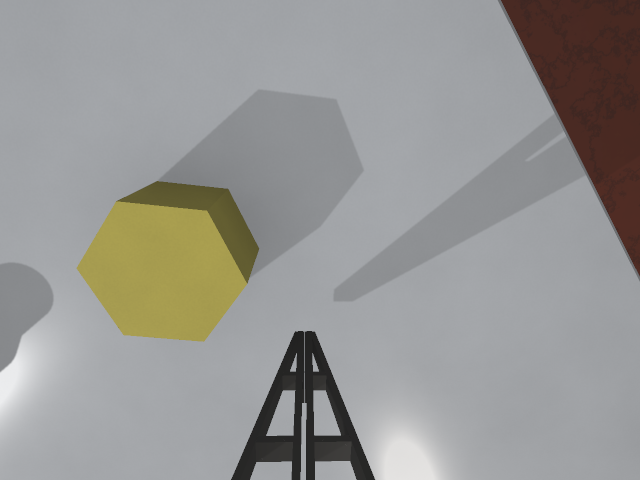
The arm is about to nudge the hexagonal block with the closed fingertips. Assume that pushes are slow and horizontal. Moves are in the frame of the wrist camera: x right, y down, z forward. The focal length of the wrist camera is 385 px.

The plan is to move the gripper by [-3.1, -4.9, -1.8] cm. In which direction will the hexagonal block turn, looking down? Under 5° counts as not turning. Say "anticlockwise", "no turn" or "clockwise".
anticlockwise

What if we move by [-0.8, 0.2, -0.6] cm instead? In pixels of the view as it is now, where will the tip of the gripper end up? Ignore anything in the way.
[286, 344]

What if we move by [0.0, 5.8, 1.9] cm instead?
[306, 442]
